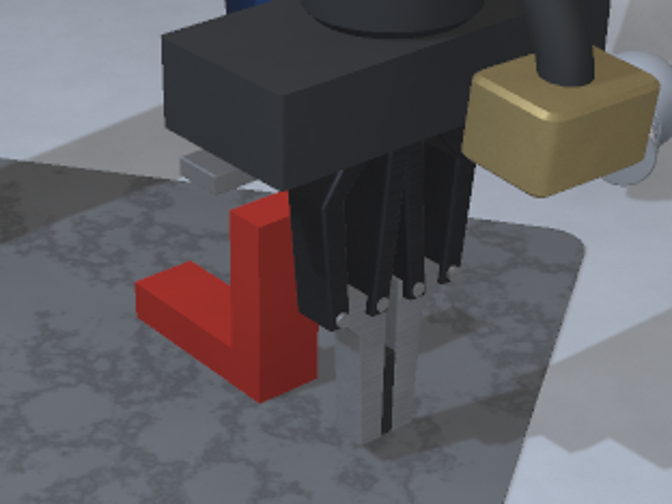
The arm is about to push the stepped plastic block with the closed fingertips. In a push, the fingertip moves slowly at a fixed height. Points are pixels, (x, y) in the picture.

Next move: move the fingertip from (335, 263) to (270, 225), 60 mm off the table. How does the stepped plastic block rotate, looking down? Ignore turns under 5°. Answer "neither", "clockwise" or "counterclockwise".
neither

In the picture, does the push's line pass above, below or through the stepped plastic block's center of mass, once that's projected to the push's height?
Through it

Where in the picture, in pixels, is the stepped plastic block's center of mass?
(244, 308)
